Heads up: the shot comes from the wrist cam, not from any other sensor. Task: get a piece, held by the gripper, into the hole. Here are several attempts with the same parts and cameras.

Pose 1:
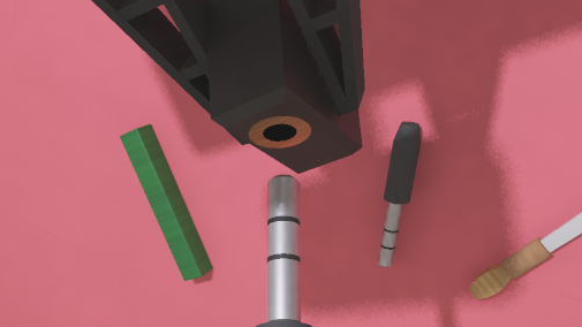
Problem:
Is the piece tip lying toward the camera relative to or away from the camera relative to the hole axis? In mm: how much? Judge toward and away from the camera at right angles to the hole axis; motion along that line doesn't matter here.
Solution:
0.0 mm
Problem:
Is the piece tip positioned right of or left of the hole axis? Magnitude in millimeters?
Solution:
0.0 mm
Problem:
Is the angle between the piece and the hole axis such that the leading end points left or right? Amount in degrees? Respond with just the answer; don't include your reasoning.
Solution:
right, 3.9°
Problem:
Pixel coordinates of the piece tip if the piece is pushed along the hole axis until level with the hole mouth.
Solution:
(279, 132)
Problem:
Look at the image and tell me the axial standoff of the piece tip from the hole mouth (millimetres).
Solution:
10.1 mm

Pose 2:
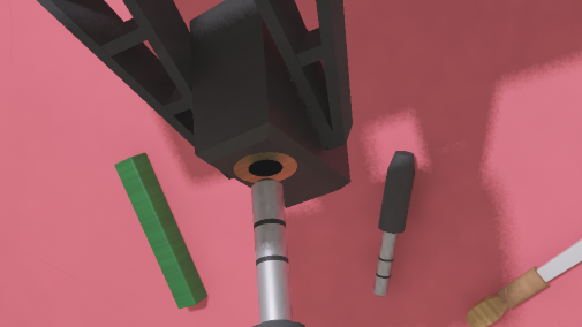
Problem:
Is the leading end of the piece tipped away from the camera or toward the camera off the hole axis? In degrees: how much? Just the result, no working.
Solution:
0.0°
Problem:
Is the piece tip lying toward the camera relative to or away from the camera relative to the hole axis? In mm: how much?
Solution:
away, 2.1 mm
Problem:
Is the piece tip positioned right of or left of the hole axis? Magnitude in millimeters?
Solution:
0.0 mm
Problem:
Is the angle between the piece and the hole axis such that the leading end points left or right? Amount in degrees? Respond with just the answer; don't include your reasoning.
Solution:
0.0°
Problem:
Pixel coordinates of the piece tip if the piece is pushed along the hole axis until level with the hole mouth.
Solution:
(265, 173)
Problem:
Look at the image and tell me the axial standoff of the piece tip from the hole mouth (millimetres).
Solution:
2.2 mm

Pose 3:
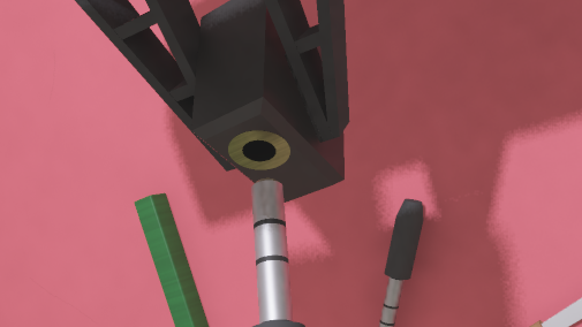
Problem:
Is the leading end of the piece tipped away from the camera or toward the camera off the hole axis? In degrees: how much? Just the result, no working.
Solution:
toward, 7.8°
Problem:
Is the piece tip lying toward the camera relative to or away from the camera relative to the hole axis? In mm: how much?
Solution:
away, 1.2 mm
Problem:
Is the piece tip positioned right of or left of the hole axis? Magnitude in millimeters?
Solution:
right, 1.7 mm
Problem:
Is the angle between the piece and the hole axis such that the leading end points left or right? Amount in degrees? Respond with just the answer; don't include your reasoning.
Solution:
left, 5.3°
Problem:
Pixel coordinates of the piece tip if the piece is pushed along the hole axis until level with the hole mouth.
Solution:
(267, 155)
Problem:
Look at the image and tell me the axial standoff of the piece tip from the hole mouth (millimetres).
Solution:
6.9 mm
